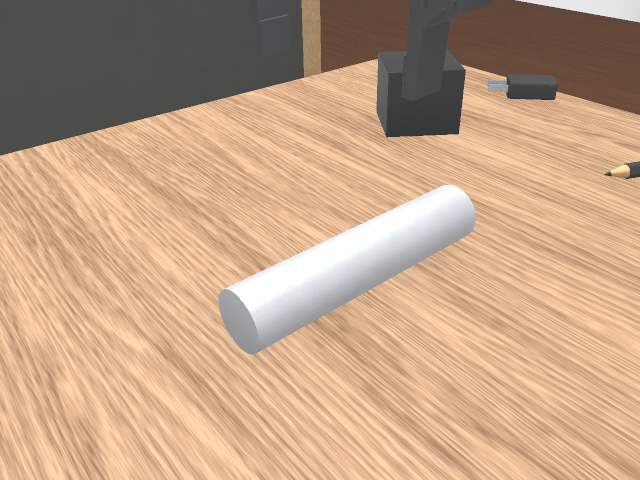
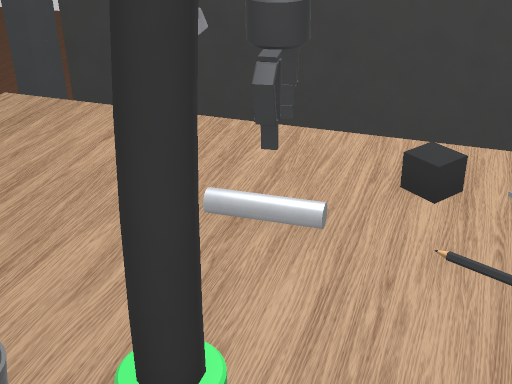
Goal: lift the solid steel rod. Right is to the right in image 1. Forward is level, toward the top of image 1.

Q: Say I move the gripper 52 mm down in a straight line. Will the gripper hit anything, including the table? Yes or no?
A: No
